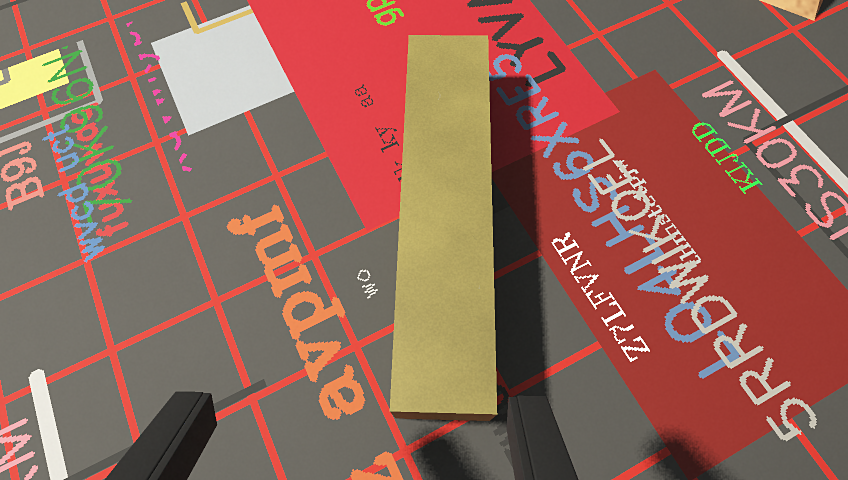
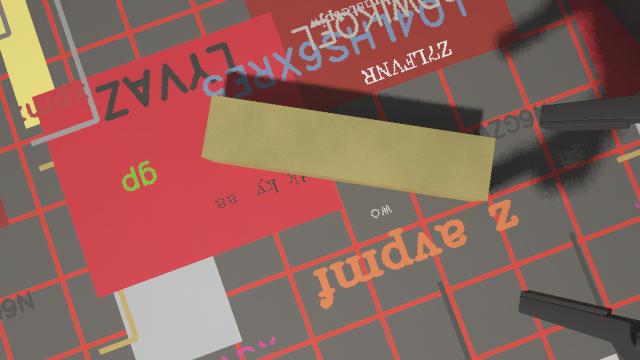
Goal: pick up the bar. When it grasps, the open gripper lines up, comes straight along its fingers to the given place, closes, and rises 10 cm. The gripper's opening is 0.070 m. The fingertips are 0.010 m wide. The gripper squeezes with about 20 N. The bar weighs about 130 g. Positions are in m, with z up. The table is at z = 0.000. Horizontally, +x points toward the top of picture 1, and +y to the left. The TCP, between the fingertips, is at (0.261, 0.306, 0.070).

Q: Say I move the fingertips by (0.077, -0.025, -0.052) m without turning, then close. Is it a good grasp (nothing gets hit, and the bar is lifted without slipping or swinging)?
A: Yes.

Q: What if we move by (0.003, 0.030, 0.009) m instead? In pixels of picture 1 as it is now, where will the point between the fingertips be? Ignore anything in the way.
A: (222, 392)

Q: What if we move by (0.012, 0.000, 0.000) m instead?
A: (362, 357)

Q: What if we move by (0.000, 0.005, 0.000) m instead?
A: (340, 410)

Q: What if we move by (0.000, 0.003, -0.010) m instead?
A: (353, 414)

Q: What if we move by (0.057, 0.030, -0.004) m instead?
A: (266, 206)

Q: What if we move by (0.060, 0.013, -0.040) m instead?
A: (347, 242)

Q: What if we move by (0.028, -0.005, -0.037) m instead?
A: (394, 329)
